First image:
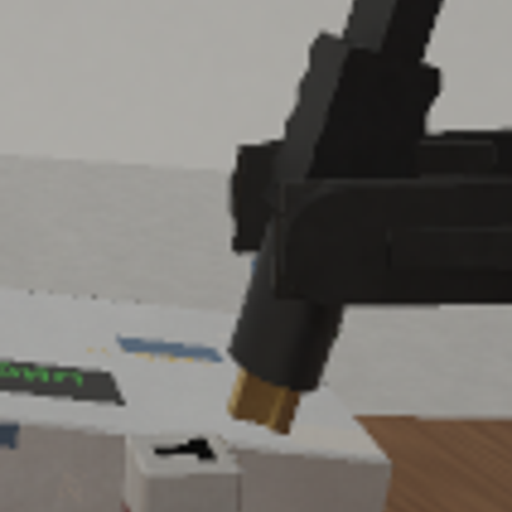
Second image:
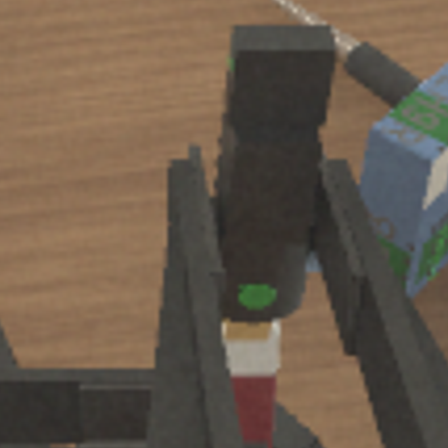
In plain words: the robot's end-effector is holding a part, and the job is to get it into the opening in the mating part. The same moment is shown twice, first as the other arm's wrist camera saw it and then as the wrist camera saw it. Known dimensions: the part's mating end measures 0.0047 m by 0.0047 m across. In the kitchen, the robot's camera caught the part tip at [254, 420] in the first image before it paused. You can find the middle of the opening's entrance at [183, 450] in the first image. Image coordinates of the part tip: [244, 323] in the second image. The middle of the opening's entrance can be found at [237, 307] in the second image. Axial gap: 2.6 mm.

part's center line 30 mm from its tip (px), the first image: [370, 79]
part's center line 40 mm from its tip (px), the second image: [281, 56]
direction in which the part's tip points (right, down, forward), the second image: [0.00, 0.79, 0.61]
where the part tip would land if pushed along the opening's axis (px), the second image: [243, 342]
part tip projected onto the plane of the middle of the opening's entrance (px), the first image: [252, 447]

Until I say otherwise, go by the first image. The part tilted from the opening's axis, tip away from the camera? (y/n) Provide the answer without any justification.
no

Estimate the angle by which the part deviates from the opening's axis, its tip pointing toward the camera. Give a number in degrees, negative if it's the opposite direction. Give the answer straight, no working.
4

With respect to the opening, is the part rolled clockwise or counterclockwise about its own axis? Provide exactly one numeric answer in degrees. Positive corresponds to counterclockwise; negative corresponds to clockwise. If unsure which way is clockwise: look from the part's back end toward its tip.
0

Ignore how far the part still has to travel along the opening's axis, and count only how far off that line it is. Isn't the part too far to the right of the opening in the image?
Yes

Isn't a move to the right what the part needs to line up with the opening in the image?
No

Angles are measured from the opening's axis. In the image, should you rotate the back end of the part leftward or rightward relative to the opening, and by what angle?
Leftward, 14°
